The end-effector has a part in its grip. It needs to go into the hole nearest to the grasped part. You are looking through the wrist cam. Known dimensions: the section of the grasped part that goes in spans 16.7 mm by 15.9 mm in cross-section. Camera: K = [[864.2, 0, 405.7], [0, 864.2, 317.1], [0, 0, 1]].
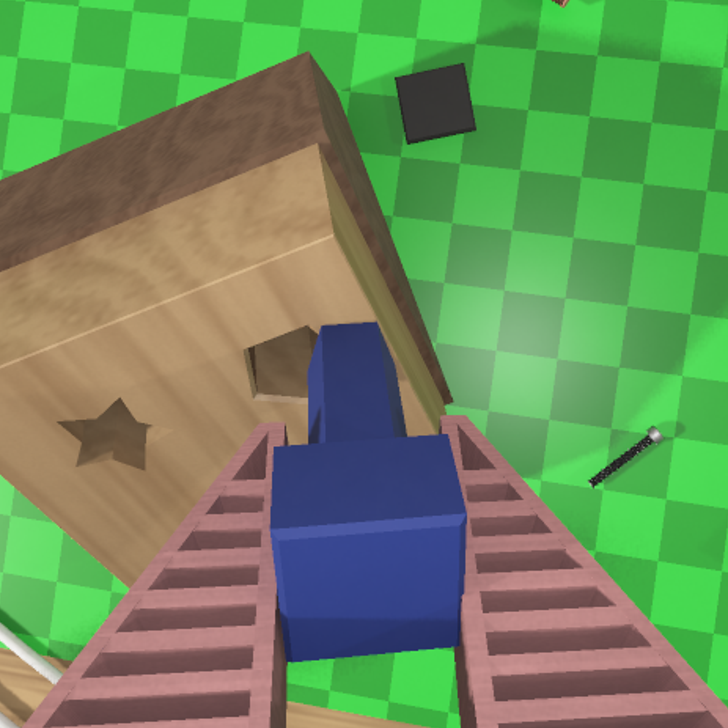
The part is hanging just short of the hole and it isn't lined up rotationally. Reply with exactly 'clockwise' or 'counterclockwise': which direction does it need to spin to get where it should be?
counterclockwise
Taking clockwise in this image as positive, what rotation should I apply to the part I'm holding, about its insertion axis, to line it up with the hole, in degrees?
-20°
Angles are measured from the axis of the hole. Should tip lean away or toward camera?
toward
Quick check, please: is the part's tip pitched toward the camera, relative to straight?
No
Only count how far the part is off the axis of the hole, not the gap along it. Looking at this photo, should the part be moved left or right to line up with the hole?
It should be moved left.
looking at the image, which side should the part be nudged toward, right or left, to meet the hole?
left
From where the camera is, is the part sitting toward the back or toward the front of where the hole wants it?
front
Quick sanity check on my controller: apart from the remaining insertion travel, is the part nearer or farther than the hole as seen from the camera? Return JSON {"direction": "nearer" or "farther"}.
{"direction": "nearer"}
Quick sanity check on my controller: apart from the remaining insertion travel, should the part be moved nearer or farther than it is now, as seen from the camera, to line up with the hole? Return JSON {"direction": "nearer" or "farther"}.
{"direction": "farther"}
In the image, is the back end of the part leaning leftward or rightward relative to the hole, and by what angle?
Leftward, 3°
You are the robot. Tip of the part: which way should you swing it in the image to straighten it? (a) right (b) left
b
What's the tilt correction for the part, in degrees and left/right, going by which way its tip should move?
3° left
